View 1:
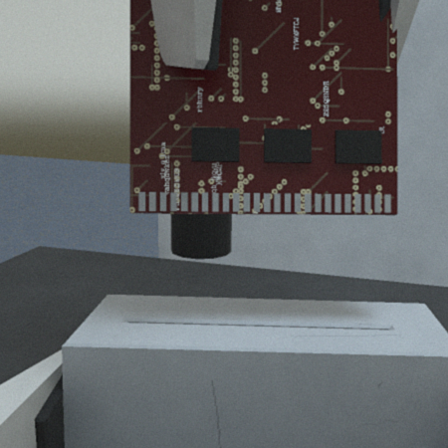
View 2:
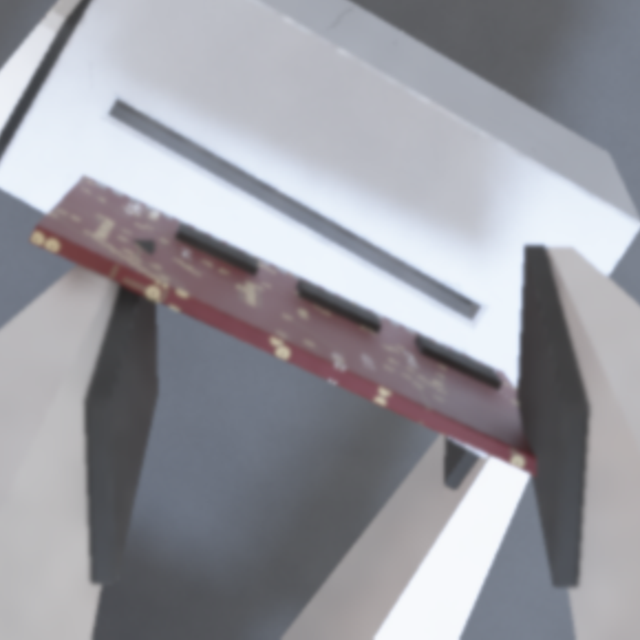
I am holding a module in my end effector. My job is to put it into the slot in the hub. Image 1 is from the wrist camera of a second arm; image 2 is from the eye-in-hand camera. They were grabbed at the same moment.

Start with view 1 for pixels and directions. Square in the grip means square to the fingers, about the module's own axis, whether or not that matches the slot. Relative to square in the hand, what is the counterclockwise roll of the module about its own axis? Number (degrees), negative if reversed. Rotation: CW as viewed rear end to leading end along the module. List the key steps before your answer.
Across its leading end, its midline runs from (133, 213) to (393, 215)
Square in the fingers, that would run from (141, 208) to (370, 218)
So it's rolled about 25° clockwise
Final answer: -25
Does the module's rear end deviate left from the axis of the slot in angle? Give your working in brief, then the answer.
Leading end at (265, 214)
30 mm back along its center line: (265, 61)
If it were straight, that would be at (270, 55)
The difference has a component of 4.7 px left
At about 5.21 px/mm, that's 4.7 / 5.21 = 0.9 mm
Its rear end leans asin(0.9 / 30) = 2° that way, so its leading end points right
Final answer: Yes
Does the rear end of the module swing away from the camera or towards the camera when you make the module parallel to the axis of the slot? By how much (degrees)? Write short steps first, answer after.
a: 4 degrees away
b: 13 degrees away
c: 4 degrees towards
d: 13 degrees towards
If it were straight, the module would be seen about 82° from end-on
It's seen about 95° from end-on
Its rear end leans 95 - 82 = 13° away from the camera, so its leading end points towards the camera
Final answer: d
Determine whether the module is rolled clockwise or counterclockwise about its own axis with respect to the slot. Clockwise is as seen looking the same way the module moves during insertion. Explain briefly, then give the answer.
Across its leading end, its midline runs from (133, 213) to (393, 215)
Matched to the slot, that would run from (135, 214) to (395, 214)
So it's rolled about 5° counterclockwise
Final answer: Counterclockwise
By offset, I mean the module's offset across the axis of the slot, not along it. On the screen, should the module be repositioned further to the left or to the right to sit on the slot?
It should be repositioned further to the left.
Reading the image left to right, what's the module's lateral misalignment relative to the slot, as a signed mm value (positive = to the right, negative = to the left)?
+0.7 mm
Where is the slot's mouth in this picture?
(259, 323)
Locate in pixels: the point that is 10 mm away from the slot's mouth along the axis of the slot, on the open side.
(260, 275)
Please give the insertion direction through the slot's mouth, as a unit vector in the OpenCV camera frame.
[-0.03, 0.98, 0.21]
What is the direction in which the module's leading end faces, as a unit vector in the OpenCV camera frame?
[0.00, 1.00, -0.01]
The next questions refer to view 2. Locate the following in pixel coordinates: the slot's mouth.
(297, 213)
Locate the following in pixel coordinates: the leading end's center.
(293, 279)
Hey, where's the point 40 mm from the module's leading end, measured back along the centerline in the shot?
(307, 352)
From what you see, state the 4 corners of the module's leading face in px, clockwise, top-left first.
(89, 176), (498, 368), (492, 381), (83, 189)
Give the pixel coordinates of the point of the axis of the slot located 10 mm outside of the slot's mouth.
(293, 239)
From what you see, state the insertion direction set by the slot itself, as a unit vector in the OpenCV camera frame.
[0.00, -0.22, 0.98]
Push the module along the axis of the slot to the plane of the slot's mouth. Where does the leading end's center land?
(301, 216)
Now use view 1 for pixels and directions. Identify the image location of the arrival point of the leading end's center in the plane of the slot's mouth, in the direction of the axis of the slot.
(262, 323)
